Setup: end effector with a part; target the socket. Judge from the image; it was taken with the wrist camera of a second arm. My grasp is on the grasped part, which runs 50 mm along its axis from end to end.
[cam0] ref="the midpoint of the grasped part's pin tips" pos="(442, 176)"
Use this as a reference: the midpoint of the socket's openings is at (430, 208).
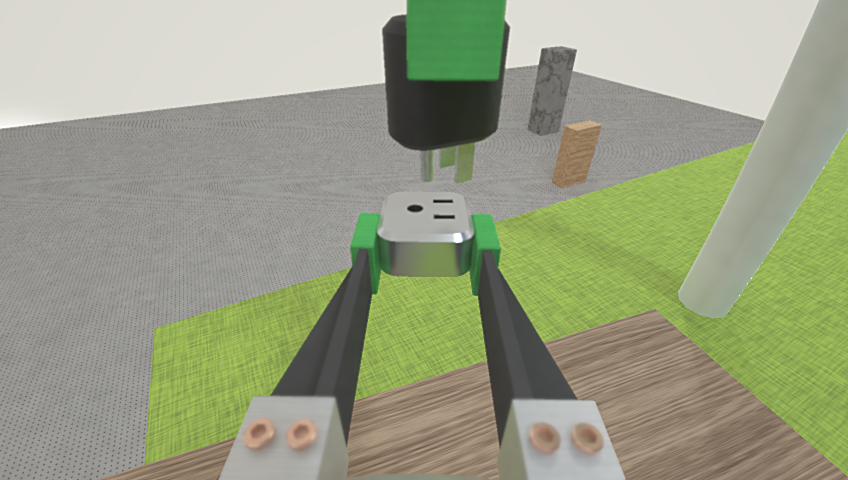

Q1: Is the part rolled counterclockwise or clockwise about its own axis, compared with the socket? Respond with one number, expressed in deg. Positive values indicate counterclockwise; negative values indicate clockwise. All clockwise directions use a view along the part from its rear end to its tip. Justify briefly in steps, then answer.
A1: Across its tip, its midline runs from (421, 180) to (462, 172)
Matched to the socket, that would run from (419, 176) to (464, 176)
So it's rolled about 24° counterclockwise
So: 24
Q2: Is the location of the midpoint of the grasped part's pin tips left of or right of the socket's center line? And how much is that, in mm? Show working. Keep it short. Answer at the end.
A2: Tip at (442, 176), socket at (430, 208)
Gap along the axis ≈ 14.2 mm
Pushed straight in, it lands at (440, 211)
Its miss has a component of 10.5 px right
Scale that way ≈ 2.61 px/mm
Offset = 10.5 / 2.61 = 4.0 mm
So: 4.0 mm right
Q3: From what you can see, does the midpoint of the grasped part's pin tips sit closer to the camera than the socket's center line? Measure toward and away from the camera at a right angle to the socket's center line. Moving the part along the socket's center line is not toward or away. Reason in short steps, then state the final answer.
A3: Tip at (442, 176), socket at (430, 208)
Gap along the axis ≈ 14.2 mm
Pushed straight in, it lands at (440, 211)
Its miss has a component of 2.3 px closer to the camera
Scale that way ≈ 1.25 px/mm
Offset = 2.3 / 1.25 = 1.8 mm
So: Yes
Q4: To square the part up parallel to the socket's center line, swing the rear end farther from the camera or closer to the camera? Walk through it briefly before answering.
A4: If it were straight, the part would be seen about 67° from end-on
It's seen about 62° from end-on
Its rear end leans 67 - 62 = 5° closer to the camera, so its tip points farther from the camera
So: Farther
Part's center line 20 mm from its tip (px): (443, 121)
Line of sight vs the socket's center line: 62°
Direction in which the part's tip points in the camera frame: [0.00, 0.79, 0.61]
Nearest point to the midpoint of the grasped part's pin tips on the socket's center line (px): (431, 174)
